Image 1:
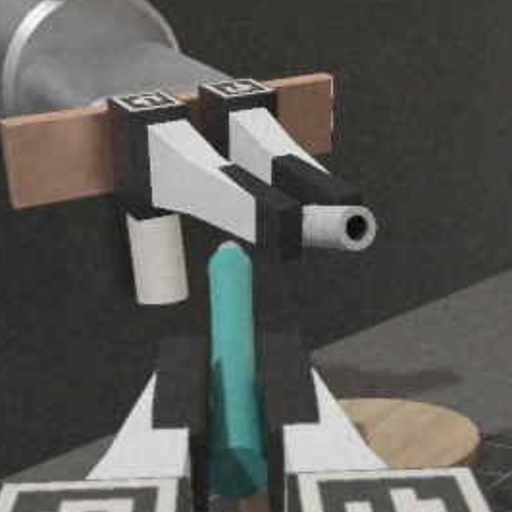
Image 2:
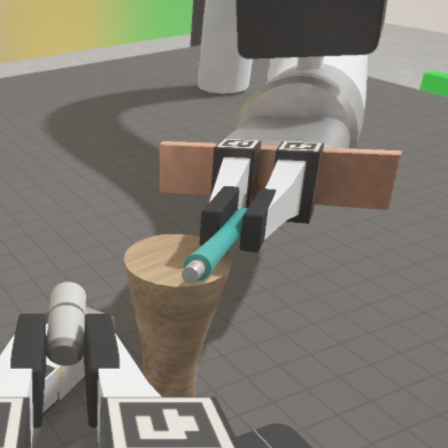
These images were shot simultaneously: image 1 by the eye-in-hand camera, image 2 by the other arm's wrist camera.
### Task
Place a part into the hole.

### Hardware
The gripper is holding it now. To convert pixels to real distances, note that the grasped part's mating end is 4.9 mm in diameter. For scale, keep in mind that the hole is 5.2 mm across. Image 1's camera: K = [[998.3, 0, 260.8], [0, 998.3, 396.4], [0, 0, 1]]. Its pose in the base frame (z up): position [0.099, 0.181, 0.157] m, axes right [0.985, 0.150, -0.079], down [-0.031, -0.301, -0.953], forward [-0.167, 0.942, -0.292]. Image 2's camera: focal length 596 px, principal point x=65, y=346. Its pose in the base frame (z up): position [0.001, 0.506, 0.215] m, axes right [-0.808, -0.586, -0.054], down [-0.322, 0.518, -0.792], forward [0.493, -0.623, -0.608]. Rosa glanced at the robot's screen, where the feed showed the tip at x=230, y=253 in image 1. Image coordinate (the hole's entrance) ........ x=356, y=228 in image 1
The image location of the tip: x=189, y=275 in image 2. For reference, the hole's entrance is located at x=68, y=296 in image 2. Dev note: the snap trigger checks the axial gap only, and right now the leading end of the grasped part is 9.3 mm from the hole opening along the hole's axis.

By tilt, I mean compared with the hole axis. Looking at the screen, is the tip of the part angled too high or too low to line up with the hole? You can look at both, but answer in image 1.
Too high
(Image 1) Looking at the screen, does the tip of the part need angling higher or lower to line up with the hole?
Lower
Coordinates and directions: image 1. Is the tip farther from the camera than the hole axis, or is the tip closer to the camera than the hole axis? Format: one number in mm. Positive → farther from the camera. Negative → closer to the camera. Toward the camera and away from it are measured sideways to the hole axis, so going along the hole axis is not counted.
-32.8
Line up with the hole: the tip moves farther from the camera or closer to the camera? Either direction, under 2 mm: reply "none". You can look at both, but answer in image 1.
Farther
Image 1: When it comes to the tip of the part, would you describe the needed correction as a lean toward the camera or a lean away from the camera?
Toward
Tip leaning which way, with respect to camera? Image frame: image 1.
Away from the camera.
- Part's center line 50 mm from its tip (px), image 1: x=234, y=374
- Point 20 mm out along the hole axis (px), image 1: x=406, y=230
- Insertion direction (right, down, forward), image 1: [-0.41, -0.17, 0.90]
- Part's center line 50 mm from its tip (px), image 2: x=228, y=234
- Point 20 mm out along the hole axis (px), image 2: x=71, y=256
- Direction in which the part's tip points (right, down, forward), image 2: [-0.44, 0.38, -0.81]
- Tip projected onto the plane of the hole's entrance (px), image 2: x=193, y=295
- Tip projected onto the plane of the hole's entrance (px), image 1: x=212, y=250
